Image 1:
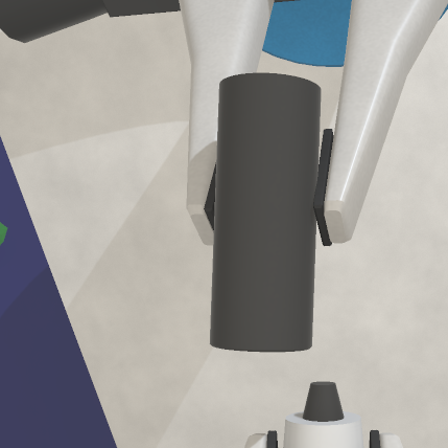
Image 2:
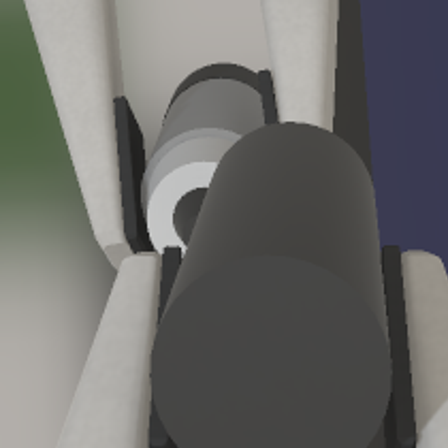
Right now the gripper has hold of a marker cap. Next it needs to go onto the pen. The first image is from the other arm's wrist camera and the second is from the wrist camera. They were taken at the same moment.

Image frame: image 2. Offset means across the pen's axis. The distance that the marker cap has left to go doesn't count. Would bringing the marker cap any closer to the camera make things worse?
Yes
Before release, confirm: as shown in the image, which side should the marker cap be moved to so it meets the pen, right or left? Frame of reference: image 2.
Left
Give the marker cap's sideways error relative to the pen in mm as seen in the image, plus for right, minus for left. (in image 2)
+8.5 mm
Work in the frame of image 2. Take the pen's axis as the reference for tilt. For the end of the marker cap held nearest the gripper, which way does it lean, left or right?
left
